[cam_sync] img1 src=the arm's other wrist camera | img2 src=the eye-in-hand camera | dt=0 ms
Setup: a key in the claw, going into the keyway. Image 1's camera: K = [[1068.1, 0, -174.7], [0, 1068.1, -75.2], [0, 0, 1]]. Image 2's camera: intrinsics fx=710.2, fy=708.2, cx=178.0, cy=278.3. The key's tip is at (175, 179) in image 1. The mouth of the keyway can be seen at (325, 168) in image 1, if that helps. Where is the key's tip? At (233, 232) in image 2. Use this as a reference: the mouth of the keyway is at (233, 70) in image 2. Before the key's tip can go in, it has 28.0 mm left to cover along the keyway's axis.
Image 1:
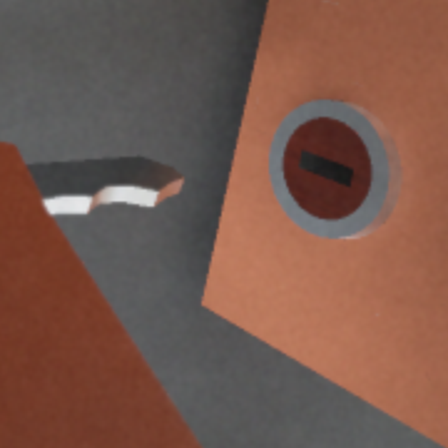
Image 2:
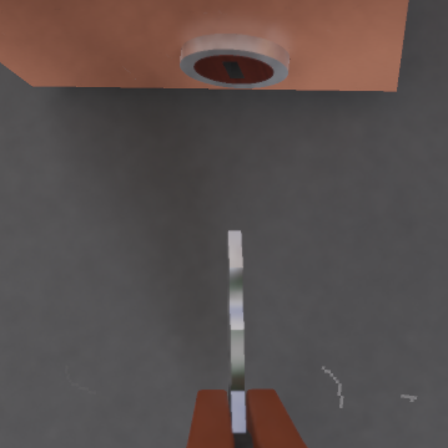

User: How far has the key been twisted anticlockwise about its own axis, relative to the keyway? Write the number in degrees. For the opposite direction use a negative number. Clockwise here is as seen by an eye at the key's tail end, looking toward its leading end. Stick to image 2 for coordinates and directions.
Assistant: -15
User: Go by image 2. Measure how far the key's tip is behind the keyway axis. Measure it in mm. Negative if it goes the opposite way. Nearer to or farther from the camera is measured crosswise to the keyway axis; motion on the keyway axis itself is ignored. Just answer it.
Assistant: -0.8
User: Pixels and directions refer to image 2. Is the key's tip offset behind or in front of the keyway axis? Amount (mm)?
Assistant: in front, 0.8 mm
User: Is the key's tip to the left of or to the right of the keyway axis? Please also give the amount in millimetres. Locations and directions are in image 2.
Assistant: right, 2.7 mm
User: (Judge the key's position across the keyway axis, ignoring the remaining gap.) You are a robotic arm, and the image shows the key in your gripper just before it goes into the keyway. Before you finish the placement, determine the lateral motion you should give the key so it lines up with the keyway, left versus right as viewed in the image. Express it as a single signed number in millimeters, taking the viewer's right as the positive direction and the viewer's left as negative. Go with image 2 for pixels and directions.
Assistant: -2.7 mm
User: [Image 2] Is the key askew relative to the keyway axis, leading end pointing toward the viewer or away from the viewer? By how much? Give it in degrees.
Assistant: away, 1 degree
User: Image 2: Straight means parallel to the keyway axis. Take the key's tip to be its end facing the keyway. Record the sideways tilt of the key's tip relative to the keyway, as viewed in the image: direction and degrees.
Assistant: Left, 6°
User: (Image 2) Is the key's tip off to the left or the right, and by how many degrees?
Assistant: The left, 6°
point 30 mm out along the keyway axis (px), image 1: (167, 155)
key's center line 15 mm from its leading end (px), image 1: (81, 187)
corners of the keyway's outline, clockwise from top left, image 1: (302, 149), (354, 168), (350, 187), (298, 167)
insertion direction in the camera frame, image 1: [0.87, 0.16, 0.46]
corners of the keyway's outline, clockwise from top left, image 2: (221, 61), (236, 61), (245, 78), (230, 78)
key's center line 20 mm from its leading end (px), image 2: (236, 351)
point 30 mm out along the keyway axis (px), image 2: (216, 242)
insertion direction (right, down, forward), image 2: [0.10, -0.99, 0.05]
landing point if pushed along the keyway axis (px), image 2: (249, 69)
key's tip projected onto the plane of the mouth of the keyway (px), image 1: (322, 188)
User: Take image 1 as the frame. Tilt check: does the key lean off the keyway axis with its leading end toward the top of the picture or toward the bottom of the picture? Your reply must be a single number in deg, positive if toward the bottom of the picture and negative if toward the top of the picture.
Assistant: -6
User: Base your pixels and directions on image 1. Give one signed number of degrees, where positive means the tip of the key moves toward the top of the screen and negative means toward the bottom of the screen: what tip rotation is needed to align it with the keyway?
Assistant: -6
